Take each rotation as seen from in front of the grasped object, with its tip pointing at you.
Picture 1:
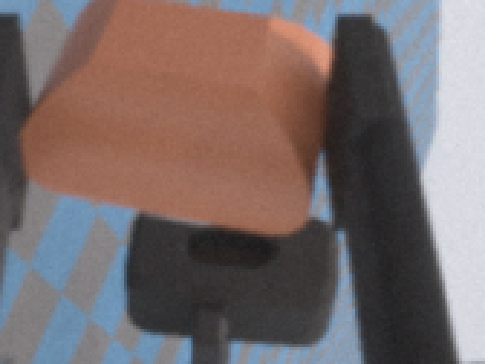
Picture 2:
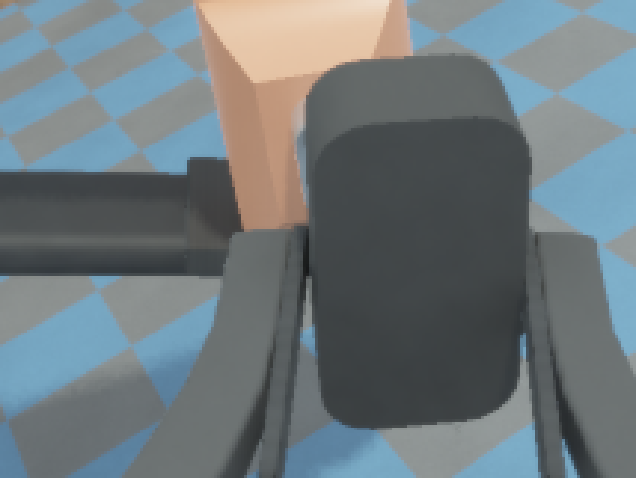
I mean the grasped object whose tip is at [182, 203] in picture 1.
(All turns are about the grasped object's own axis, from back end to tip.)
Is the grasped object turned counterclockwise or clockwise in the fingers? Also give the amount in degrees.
counterclockwise, 13°
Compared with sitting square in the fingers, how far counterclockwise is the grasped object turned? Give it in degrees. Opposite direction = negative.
13
